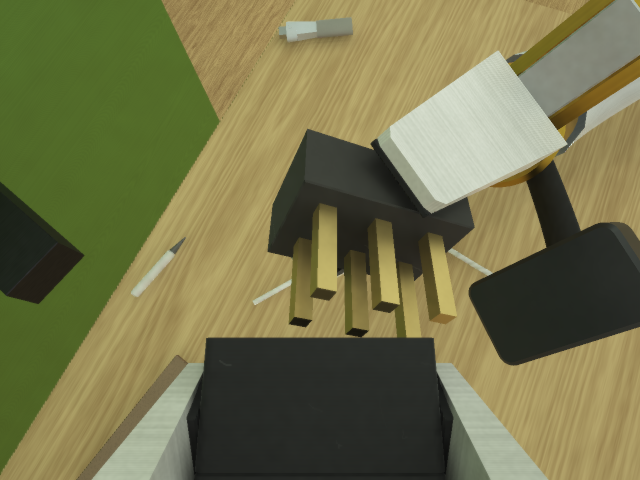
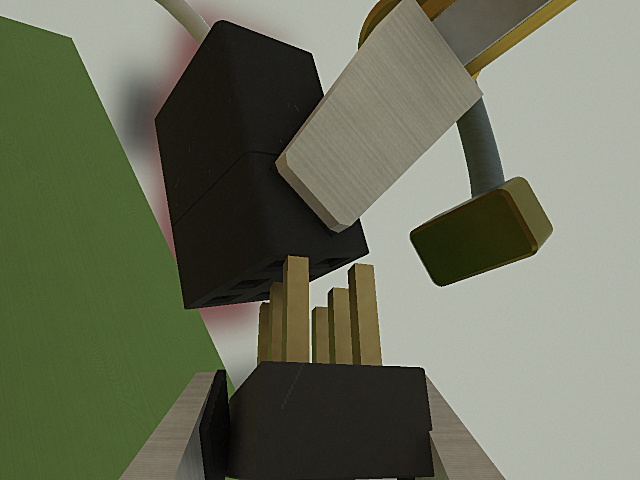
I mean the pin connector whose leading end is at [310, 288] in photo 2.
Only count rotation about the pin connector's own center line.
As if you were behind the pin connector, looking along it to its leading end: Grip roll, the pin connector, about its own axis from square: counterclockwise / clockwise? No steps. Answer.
clockwise
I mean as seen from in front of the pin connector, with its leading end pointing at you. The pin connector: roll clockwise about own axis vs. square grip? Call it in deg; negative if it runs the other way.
-16
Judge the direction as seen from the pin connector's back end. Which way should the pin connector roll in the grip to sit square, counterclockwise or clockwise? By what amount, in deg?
counterclockwise, 16 degrees
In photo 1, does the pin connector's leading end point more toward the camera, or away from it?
toward
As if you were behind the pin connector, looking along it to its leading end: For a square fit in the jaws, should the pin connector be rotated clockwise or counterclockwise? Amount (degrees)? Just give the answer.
counterclockwise, 16 degrees
